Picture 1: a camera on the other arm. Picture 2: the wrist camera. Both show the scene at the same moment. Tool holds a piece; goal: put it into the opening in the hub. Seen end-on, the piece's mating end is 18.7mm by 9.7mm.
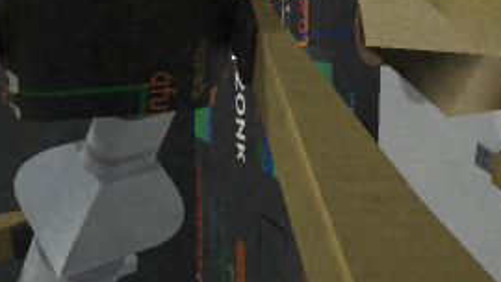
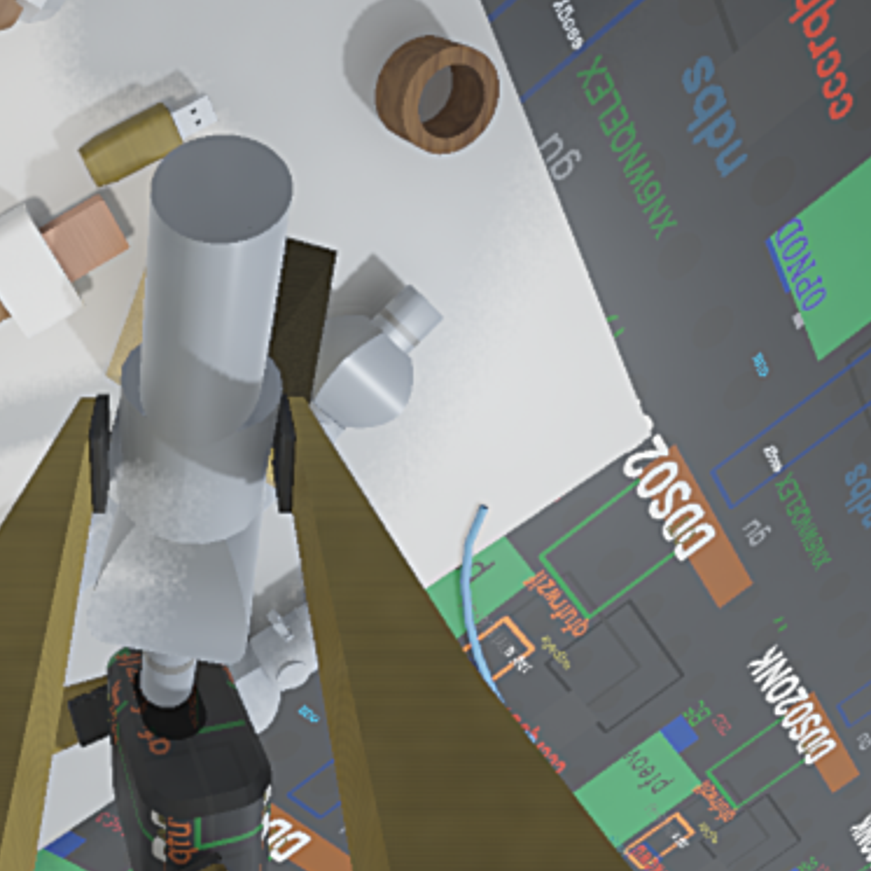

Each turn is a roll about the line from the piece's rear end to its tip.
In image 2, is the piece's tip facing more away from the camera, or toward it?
Away
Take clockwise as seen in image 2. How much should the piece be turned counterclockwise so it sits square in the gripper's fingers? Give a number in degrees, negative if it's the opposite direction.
9
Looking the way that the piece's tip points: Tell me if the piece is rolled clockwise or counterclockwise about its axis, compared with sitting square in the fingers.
Clockwise
